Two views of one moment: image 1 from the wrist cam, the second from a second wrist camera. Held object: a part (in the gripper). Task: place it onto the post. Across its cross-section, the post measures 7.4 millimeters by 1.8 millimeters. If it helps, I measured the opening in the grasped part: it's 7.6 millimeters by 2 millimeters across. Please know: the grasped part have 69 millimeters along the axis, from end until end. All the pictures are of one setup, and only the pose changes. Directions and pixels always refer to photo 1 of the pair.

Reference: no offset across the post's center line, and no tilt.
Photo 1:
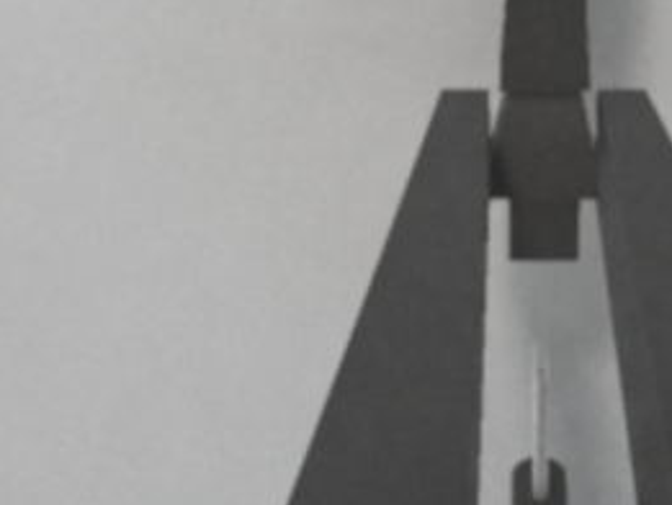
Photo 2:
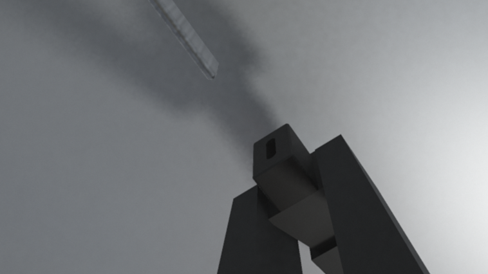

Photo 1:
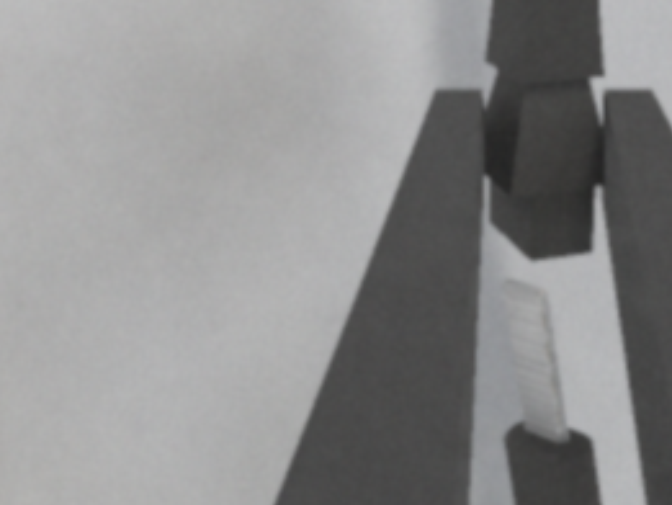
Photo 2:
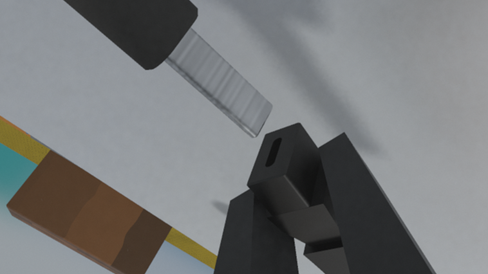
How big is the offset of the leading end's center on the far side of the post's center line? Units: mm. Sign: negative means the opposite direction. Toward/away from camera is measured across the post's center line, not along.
-0.2
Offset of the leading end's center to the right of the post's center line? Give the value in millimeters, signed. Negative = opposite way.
2.7
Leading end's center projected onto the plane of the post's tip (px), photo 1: (545, 281)
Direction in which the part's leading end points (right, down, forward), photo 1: [-0.02, 0.96, 0.27]

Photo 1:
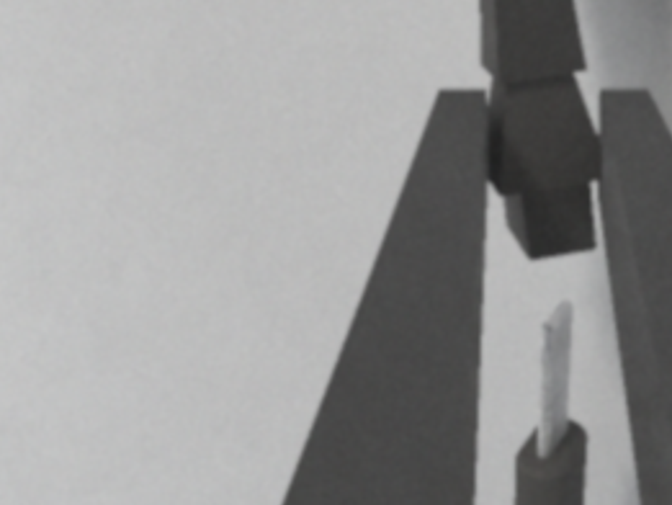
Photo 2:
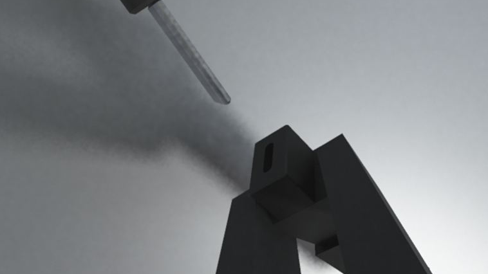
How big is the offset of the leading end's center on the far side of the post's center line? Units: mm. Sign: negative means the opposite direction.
-2.6
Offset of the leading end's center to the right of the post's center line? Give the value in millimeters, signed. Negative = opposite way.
-1.3
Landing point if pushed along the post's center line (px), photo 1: (546, 323)
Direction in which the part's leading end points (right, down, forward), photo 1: [0.11, 0.96, 0.24]

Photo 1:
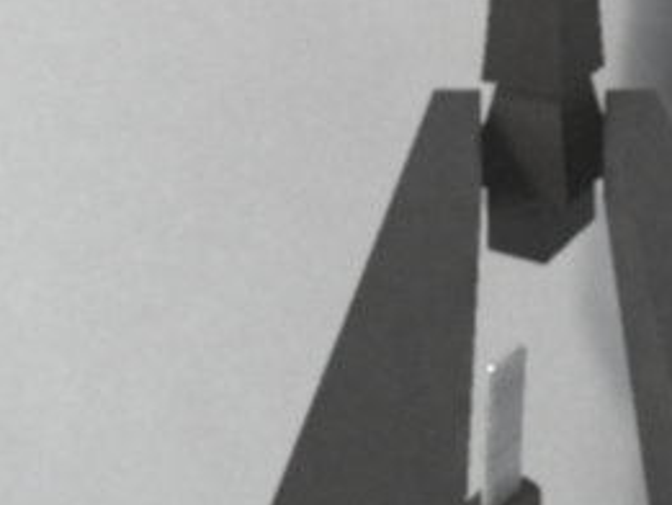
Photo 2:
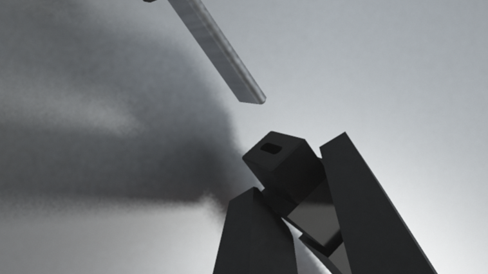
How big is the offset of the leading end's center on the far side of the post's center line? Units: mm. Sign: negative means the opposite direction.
7.6
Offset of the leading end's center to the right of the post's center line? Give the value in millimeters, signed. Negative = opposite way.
3.6
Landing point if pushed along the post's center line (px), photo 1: (537, 324)
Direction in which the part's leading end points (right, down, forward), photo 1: [0.00, 0.92, 0.38]
